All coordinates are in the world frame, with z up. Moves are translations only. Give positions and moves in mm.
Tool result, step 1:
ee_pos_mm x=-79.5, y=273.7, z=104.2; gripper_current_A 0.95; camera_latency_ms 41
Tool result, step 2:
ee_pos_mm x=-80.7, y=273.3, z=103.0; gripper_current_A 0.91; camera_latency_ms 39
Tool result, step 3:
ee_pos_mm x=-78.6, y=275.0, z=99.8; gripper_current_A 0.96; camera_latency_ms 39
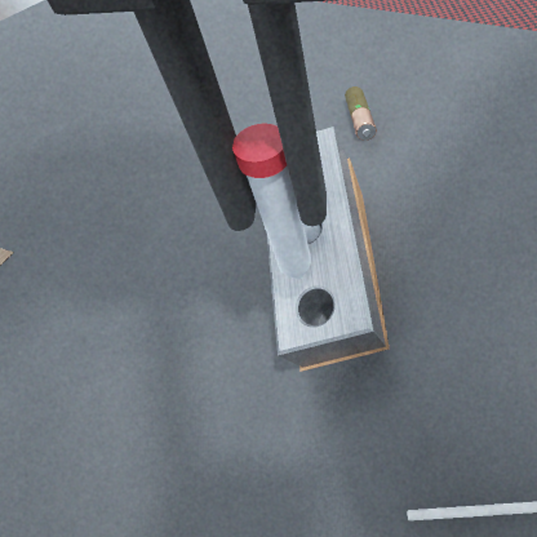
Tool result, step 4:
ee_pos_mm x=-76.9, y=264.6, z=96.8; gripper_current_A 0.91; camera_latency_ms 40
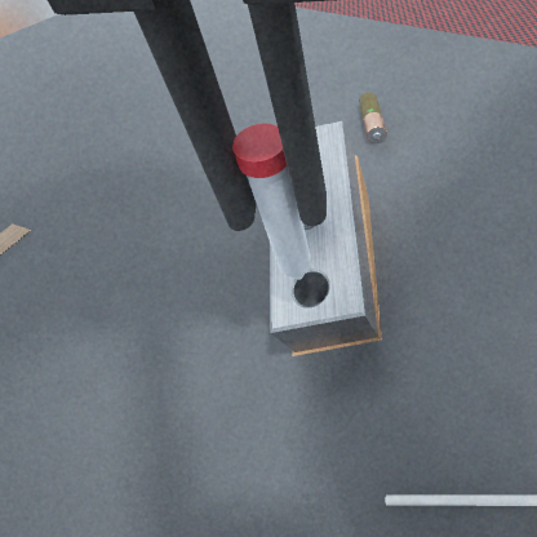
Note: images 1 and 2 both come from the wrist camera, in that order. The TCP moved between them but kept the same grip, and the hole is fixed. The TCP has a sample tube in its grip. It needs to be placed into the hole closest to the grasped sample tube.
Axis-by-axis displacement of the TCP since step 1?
x=2.6, y=-9.1, z=-7.4
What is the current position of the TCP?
x=-76.9, y=264.6, z=96.8
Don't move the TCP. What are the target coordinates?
x=-76.9, y=264.6, z=96.8
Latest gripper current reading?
0.91 A
